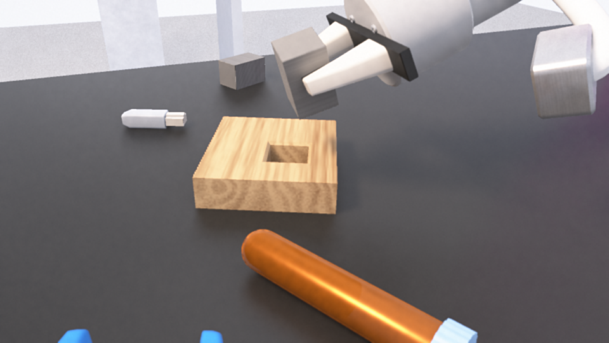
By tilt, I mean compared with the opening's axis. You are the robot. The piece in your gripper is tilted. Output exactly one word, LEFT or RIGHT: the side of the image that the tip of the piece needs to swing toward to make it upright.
LEFT

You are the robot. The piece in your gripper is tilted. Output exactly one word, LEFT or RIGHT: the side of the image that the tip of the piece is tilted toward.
RIGHT

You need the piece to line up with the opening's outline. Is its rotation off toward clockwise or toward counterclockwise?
It's off toward counterclockwise.

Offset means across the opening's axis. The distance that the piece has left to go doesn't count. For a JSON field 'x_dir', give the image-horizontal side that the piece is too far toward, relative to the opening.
right

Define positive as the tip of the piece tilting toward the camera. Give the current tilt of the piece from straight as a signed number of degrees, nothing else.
-16

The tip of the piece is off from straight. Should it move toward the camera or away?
toward

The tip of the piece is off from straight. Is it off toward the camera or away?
away
